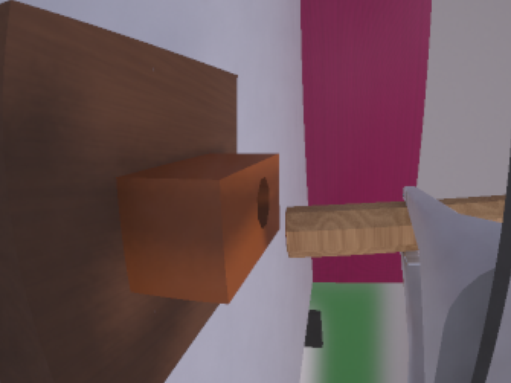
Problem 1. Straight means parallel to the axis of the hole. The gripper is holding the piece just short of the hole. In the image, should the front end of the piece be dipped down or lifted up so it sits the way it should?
up
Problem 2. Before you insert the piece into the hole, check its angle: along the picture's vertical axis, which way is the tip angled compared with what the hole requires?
Down
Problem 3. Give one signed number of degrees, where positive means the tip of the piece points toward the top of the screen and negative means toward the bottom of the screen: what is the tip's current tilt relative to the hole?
-4
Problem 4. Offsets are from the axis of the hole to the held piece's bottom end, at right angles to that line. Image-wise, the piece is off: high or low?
Low
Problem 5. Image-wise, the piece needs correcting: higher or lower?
Higher
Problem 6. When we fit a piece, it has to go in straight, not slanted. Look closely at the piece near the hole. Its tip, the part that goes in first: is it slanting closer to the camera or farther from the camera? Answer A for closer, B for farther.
A
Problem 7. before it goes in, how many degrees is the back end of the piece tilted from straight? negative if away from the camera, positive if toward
-5°
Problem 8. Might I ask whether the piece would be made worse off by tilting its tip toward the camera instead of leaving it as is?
Yes
